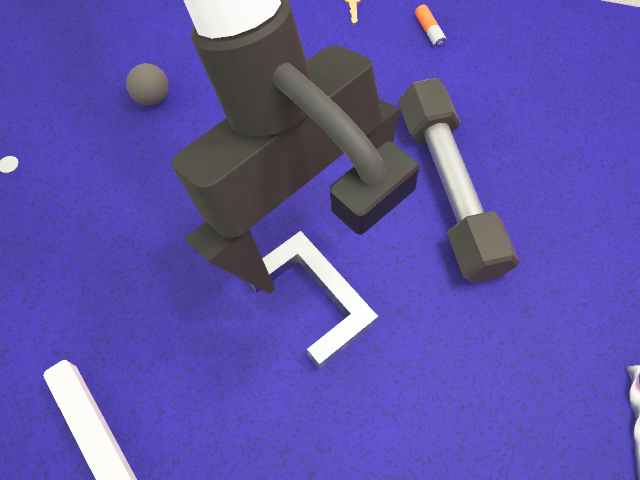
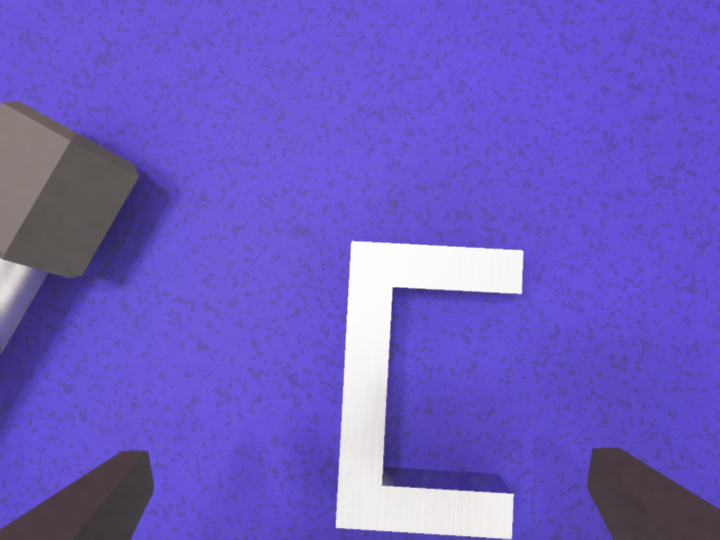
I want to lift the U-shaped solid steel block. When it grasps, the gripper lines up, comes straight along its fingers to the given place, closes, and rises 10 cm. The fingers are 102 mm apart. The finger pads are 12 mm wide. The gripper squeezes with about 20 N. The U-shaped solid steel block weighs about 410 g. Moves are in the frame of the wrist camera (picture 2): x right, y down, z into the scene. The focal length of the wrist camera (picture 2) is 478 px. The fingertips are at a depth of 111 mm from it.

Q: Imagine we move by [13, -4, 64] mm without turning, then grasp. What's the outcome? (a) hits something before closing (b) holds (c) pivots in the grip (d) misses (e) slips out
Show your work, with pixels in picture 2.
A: Open fingertips: [263, 384] and [541, 382]
Their height above the table: 10 mm
Way in: clear.
The fingers overlap it by 11 mm from their tips.
Width at the pads: 14 mm
Once gripped, the pads press on it head-on.
Weight: about 410 g
Center of mass: [404, 381]
The pads can hold that.
Answer: b
